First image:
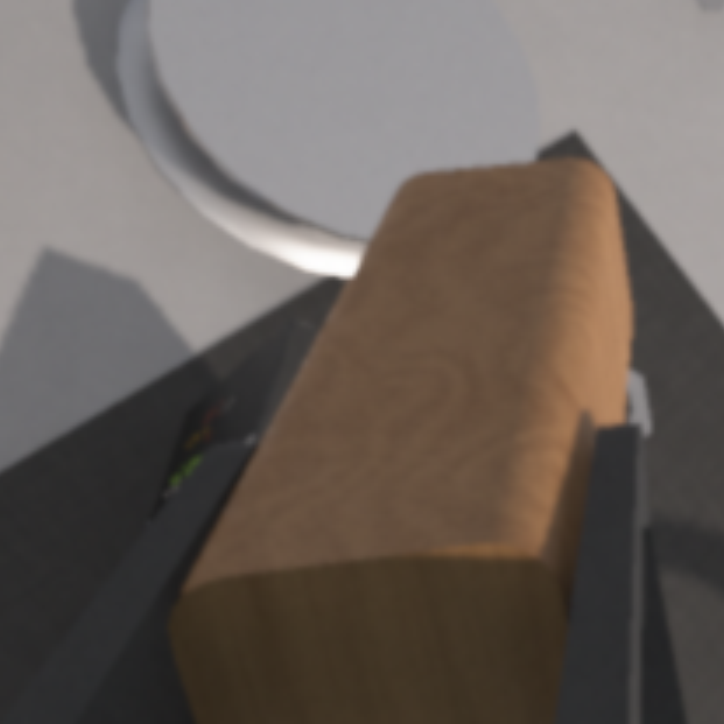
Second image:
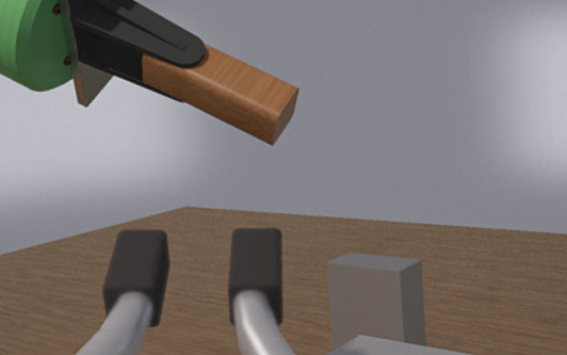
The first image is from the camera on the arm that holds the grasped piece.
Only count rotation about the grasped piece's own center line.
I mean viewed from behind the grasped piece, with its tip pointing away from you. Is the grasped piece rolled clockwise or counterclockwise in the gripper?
Counterclockwise

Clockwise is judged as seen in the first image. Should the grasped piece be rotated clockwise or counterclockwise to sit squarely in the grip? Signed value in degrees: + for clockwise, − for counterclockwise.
+5
